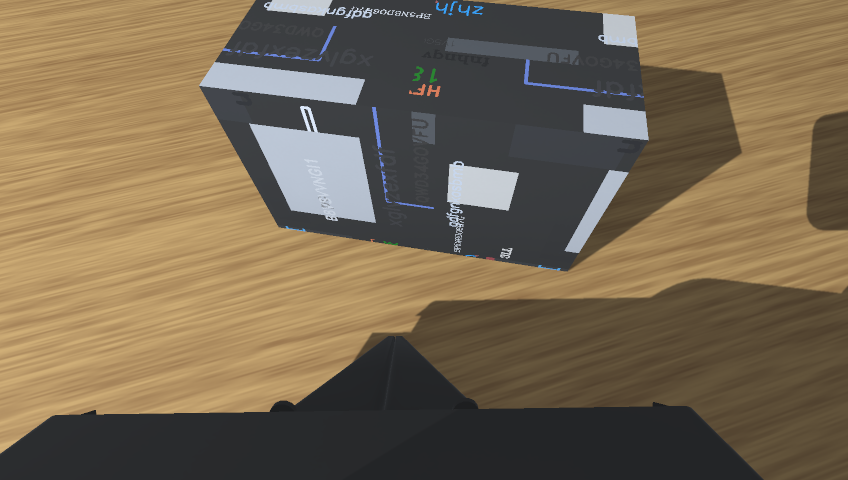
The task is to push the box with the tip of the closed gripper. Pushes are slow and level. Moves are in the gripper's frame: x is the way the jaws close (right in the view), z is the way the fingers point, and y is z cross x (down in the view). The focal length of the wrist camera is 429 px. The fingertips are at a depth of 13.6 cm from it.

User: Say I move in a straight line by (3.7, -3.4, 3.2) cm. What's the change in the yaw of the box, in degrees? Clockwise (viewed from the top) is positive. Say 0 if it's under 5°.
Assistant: -17

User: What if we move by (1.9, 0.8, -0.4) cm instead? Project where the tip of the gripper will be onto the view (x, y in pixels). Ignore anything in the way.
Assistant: (456, 369)

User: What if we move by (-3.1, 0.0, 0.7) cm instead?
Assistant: (303, 332)
